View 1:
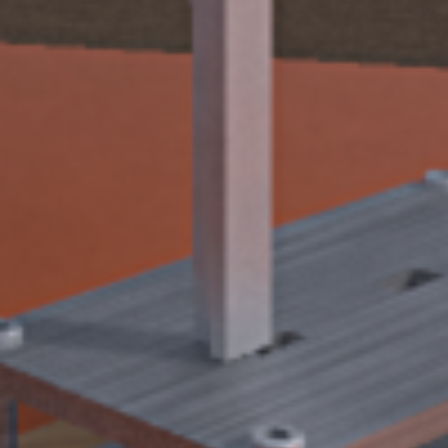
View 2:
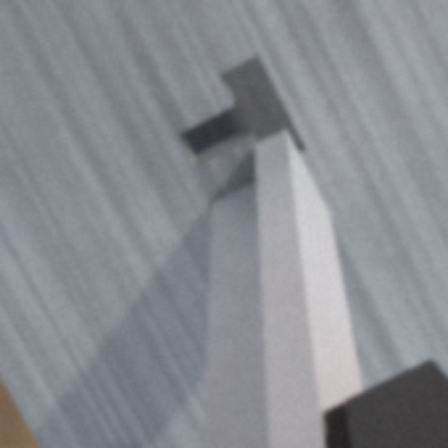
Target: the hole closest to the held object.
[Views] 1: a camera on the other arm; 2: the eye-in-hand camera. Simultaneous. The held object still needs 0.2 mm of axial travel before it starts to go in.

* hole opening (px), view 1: [258, 337]
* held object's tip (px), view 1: [224, 347]
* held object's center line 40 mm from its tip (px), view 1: [223, 69]
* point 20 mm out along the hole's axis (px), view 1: [260, 203]
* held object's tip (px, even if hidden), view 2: [263, 192]
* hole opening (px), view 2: [233, 127]
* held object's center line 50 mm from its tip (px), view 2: [275, 388]
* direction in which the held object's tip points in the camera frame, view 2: [0.05, -0.31, 0.95]
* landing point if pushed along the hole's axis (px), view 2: [263, 192]
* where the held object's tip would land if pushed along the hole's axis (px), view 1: [224, 349]

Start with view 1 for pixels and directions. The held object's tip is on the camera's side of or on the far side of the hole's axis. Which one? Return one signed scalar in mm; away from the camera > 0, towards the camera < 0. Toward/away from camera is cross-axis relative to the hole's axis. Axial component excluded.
-4.8

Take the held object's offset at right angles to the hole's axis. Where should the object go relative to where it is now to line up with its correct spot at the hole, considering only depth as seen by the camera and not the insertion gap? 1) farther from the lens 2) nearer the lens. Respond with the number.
1

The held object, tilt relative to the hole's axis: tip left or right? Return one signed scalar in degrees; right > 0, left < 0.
+1
